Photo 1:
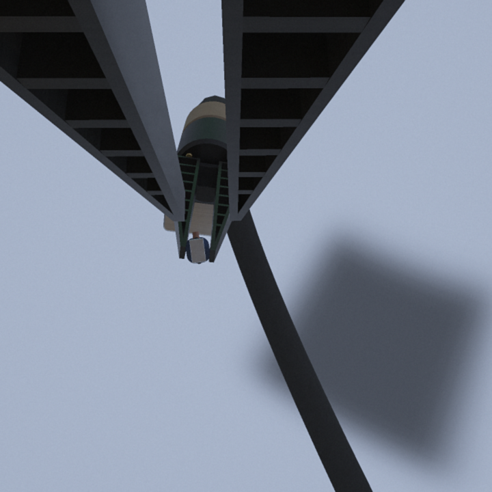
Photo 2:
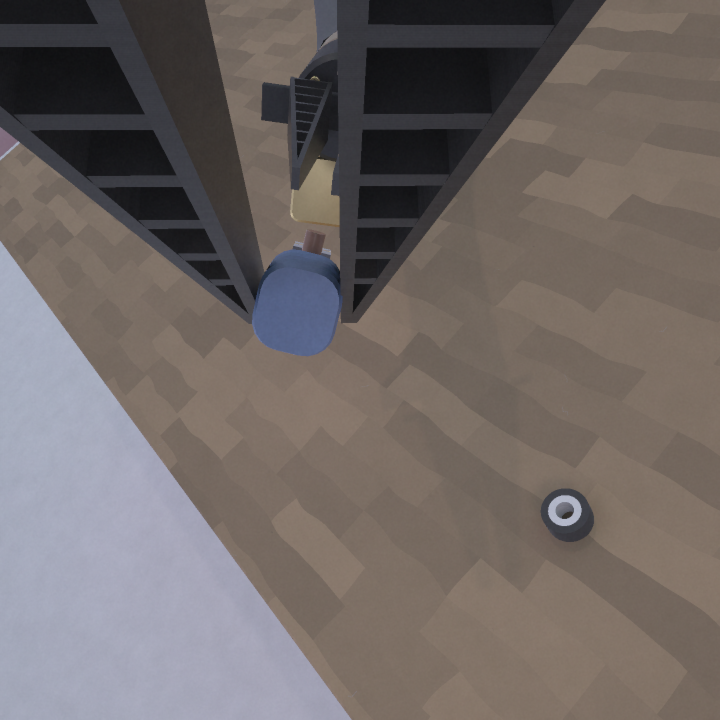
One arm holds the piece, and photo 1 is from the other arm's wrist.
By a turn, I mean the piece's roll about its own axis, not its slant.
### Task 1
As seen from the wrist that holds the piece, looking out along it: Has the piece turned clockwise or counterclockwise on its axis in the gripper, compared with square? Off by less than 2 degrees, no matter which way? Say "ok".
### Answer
Clockwise

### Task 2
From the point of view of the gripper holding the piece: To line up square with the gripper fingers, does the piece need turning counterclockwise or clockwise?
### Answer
Counterclockwise

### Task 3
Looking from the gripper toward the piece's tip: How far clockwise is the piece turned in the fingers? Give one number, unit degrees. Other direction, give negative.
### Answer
14.5

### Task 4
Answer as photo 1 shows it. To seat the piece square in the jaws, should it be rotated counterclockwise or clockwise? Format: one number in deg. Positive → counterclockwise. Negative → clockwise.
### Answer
-14.5
